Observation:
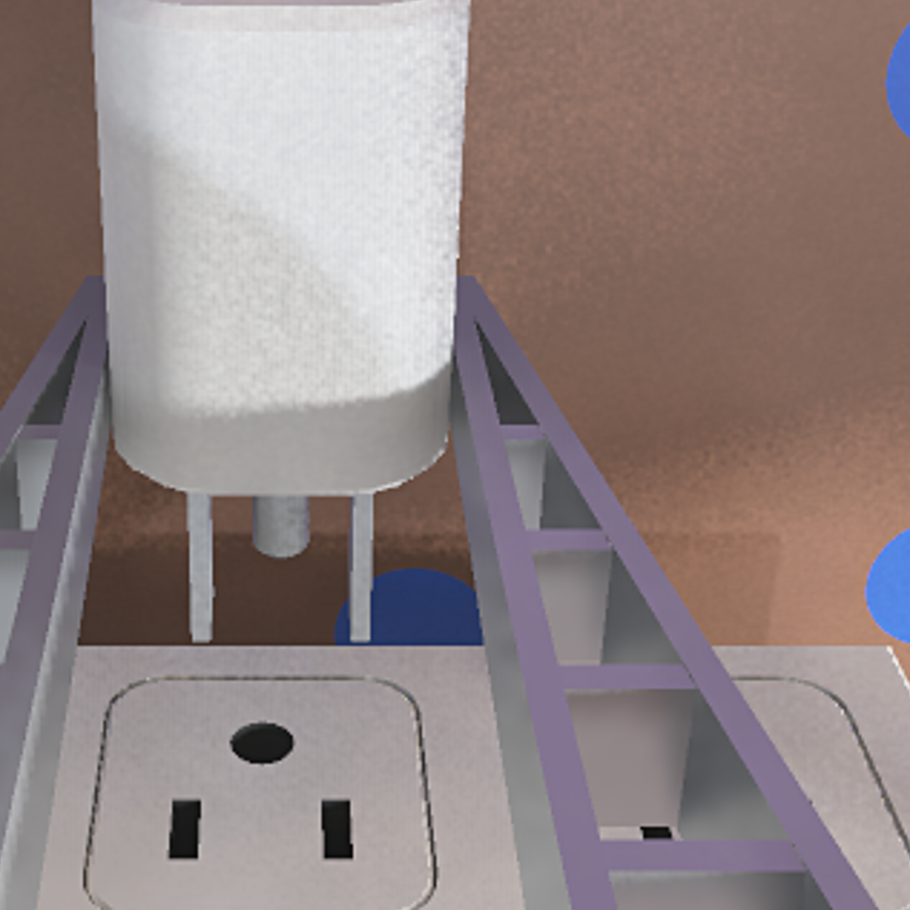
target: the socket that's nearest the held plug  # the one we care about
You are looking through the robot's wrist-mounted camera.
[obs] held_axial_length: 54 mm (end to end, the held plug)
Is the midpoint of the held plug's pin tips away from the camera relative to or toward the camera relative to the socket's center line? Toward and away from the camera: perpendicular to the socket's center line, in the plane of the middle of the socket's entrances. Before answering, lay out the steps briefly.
Tip at [280, 584], socket at [261, 787]
Gap along the axis ≈ 17.6 mm
Pushed straight in, it lands at [280, 749]
Its miss has a component of 38.2 px away from the camera
Scale that way ≈ 7.64 px/mm
Offset = 38.2 / 7.64 = 5.0 mm
So: away
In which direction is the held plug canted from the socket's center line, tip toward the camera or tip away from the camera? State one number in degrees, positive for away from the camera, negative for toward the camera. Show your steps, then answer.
Tip at [280, 584]
30 mm back along its center line: [280, 259]
If it were straight, that would be at [280, 259]
The difference has a component of 0.0 px toward the camera
At about 5.36 px/mm, that's 0.0 / 5.36 = 0.0 mm
Its rear end leans asin(0.0 / 30) = 0° that way
So: 0
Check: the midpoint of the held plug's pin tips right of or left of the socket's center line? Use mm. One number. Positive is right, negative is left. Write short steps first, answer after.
Tip at [280, 584], socket at [261, 787]
Gap along the axis ≈ 17.6 mm
Pushed straight in, it lands at [280, 749]
Its miss has a component of 19.3 px right
Scale that way ≈ 11.43 px/mm
Offset = 19.3 / 11.43 = 1.7 mm
So: 1.7
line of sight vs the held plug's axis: 55°
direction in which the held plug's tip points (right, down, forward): [0.00, 0.89, 0.45]
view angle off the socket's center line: 49°
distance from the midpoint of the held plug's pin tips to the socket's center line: 5.3 mm
